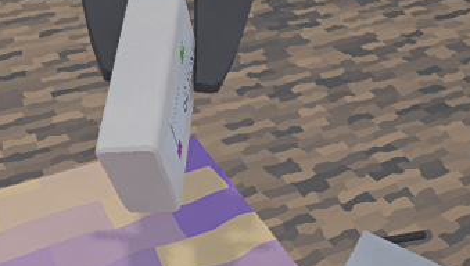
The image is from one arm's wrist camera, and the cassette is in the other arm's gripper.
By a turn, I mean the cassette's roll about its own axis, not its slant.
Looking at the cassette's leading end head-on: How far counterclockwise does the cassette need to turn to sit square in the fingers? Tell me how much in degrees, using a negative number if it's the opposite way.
-21

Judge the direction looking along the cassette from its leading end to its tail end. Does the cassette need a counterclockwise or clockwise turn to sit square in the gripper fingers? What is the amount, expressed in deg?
clockwise, 21 degrees

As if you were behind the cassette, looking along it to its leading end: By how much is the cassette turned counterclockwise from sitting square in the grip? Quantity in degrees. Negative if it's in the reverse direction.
-21

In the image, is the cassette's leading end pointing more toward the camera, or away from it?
toward

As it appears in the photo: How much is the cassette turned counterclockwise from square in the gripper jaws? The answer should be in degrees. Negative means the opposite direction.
21
